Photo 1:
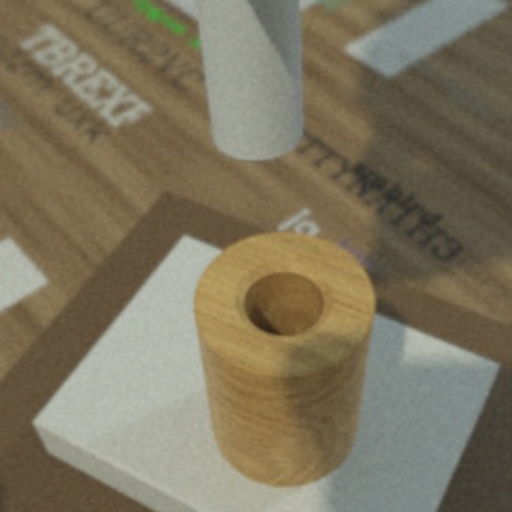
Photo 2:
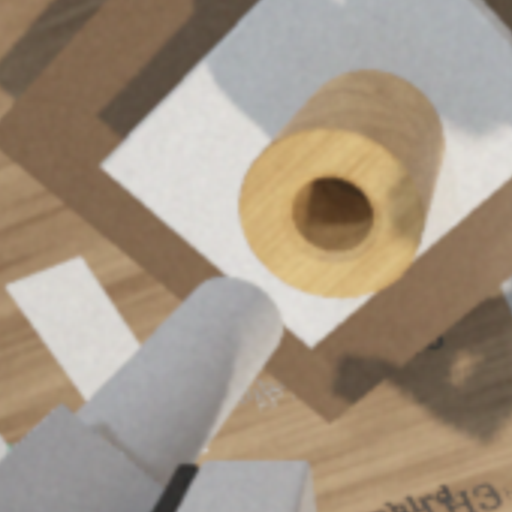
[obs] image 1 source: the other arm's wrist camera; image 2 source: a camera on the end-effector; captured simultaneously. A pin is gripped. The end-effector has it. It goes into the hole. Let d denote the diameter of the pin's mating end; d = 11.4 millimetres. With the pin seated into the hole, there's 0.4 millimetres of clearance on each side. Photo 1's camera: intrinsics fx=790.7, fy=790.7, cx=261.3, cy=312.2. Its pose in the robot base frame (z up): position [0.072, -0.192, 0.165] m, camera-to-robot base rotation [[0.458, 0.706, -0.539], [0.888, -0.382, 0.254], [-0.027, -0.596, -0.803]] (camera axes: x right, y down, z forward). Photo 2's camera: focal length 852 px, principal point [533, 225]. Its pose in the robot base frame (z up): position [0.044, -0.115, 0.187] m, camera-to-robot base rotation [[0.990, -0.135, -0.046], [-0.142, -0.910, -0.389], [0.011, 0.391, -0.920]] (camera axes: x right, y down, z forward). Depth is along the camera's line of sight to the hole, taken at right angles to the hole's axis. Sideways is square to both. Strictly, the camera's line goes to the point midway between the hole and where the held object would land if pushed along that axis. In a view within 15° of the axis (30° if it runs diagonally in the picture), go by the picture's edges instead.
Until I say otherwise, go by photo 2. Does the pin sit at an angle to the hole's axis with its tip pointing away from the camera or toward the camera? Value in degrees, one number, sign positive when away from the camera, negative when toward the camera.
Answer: -3
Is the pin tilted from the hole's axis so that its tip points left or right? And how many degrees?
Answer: right, 5°
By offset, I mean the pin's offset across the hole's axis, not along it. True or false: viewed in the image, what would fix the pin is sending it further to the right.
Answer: True
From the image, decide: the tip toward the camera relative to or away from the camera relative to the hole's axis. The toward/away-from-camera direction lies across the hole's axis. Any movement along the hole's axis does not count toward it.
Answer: away
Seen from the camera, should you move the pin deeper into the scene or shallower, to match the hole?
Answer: Shallower
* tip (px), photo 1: [258, 140]
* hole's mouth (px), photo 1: [283, 297]
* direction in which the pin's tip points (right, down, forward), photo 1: [0.06, 0.67, 0.74]
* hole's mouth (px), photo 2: [330, 218]
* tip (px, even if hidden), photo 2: [240, 314]
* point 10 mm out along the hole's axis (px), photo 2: [315, 246]
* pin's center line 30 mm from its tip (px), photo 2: [100, 482]
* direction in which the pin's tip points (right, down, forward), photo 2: [0.09, -0.39, 0.92]
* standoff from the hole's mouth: 27 mm
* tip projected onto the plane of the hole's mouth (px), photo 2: [295, 226]
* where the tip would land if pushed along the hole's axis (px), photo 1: [263, 274]
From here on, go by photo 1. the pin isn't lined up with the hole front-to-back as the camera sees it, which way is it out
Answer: back, away from the camera
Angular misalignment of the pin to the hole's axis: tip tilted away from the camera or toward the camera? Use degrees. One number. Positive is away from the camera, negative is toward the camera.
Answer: -5
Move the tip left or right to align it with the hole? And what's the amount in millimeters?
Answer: right, 3 mm
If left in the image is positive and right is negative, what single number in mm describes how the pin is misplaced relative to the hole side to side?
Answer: +3 mm
